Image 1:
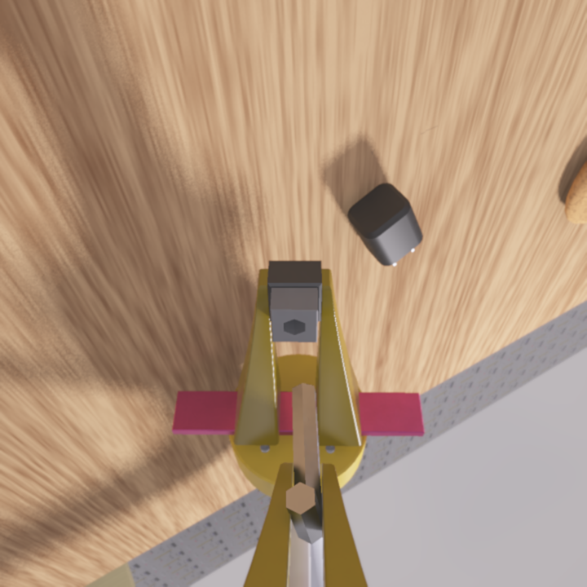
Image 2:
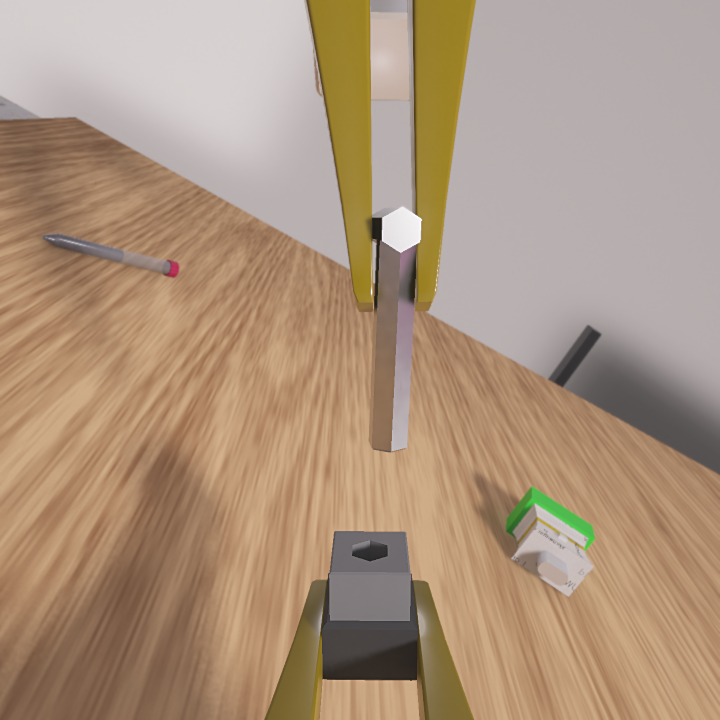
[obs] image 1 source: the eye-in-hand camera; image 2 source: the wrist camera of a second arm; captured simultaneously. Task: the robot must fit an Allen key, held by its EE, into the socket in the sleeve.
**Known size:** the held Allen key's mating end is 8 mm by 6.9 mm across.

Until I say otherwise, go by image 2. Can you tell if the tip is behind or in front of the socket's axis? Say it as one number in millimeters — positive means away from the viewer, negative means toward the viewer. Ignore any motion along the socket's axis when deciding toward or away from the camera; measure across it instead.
-2.2

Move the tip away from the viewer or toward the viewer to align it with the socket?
Away

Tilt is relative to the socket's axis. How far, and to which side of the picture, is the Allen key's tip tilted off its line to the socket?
2° to the left

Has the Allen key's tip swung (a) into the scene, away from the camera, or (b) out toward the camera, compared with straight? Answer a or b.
b
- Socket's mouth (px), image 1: [294, 327]
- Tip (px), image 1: [303, 389]
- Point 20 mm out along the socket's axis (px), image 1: [293, 375]
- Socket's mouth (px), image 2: [370, 550]
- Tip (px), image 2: [387, 446]
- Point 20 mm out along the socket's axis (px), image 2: [370, 460]
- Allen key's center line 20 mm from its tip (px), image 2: [392, 346]
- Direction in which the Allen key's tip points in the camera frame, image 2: [-0.03, 0.98, 0.21]
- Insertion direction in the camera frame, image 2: [0.00, 0.97, 0.24]
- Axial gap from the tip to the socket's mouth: 23.9 mm
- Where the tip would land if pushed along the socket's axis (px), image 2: [386, 556]
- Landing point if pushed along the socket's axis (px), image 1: [304, 331]
